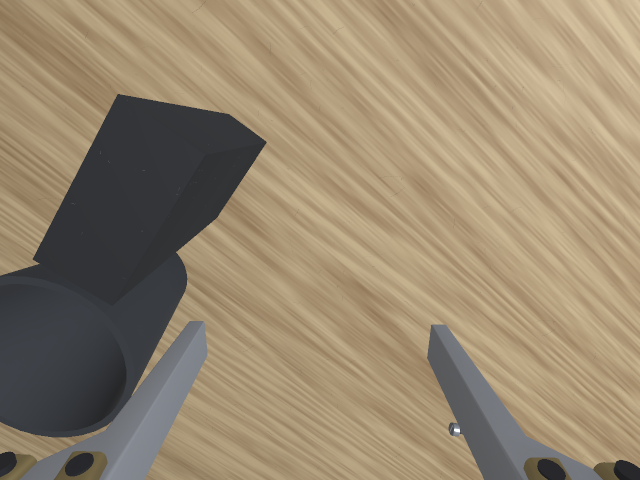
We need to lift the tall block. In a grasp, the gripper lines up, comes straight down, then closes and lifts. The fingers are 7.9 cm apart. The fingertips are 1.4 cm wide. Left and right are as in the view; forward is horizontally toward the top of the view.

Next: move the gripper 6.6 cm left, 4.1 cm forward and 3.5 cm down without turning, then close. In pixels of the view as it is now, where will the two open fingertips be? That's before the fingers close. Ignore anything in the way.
(63, 205) and (253, 207)

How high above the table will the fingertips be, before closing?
8.3 cm

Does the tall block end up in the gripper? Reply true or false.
true
